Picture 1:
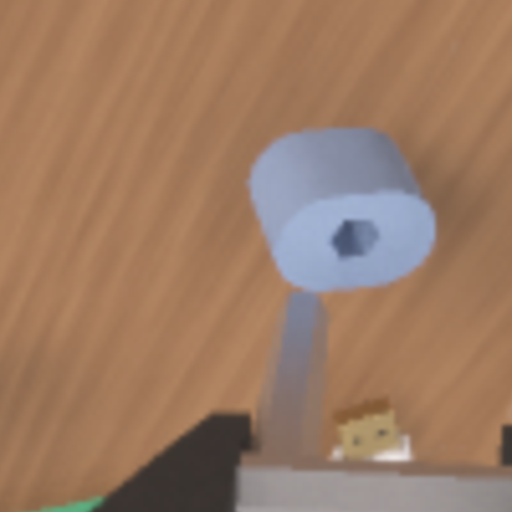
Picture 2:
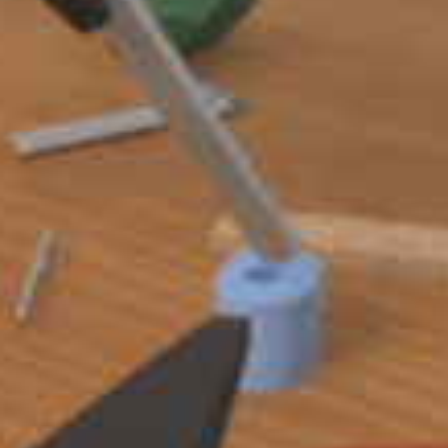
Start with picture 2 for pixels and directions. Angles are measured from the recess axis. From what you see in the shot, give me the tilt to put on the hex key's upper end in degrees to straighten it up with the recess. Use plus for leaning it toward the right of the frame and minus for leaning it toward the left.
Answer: 29.4°
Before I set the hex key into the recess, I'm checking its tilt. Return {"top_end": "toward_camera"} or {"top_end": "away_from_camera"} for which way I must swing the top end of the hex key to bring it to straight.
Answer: {"top_end": "away_from_camera"}
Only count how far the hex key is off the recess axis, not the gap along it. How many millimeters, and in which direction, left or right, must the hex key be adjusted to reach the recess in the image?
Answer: 3.6 mm, left
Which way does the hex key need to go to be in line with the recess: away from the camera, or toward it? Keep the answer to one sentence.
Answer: It needs to go away from the camera.
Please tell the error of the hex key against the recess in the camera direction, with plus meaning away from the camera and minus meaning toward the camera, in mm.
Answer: -12.3 mm
